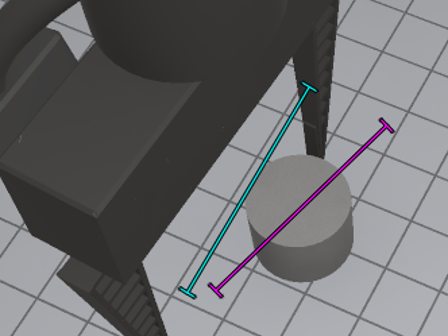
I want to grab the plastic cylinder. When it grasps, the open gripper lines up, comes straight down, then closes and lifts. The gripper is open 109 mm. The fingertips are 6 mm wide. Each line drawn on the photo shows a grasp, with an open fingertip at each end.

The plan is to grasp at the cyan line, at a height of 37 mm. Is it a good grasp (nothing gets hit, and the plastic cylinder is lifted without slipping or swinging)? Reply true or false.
false
